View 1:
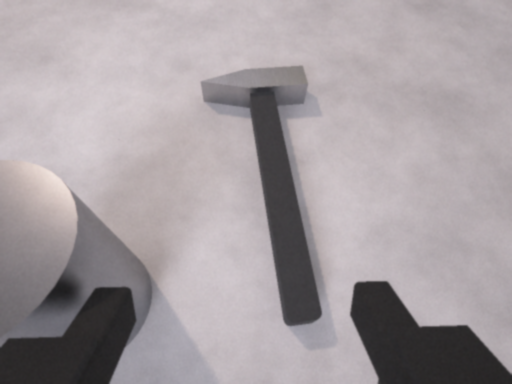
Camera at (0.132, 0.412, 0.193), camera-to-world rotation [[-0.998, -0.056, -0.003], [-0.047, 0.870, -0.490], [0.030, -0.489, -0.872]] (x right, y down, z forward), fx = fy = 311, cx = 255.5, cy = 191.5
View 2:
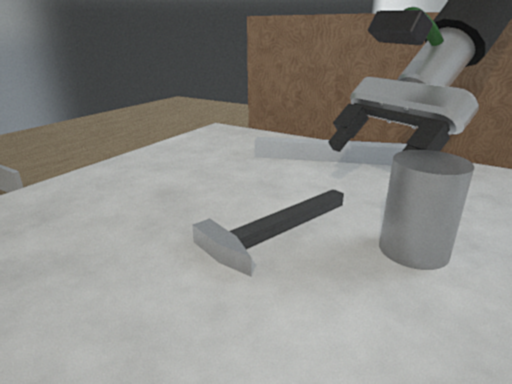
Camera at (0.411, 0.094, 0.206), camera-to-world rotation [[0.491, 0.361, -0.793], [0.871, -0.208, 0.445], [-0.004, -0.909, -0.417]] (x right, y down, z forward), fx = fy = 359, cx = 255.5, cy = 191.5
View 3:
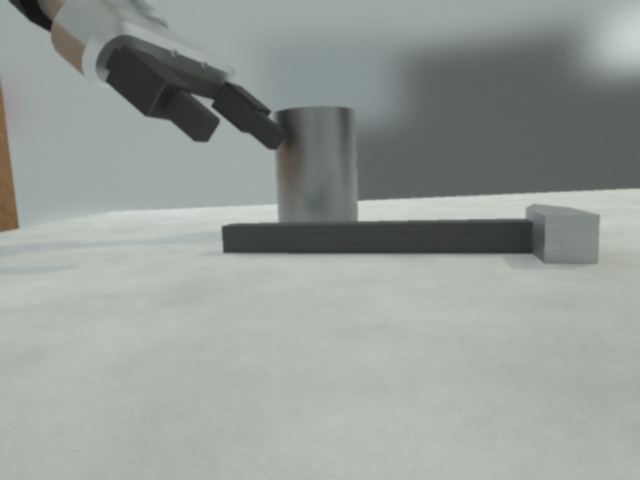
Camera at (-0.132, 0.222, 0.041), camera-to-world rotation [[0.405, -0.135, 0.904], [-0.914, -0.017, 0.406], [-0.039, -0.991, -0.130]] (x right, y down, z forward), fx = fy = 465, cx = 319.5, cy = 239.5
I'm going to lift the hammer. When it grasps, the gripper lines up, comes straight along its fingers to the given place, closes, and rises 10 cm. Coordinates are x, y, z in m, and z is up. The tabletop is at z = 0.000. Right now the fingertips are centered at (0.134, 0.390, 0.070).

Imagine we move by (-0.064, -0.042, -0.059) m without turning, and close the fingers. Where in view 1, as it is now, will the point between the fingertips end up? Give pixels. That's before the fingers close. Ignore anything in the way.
(354, 252)

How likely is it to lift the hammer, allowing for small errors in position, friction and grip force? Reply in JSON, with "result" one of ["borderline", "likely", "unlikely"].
{"result": "unlikely"}

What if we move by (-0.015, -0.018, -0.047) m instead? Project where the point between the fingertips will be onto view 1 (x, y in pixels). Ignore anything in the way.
(274, 283)

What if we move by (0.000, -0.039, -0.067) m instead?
(248, 254)

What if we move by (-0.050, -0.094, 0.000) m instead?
(350, 119)

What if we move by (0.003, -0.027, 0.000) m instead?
(240, 233)

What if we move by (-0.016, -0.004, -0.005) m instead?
(285, 294)

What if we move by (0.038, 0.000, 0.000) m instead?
(144, 294)

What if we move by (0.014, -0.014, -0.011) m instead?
(214, 268)
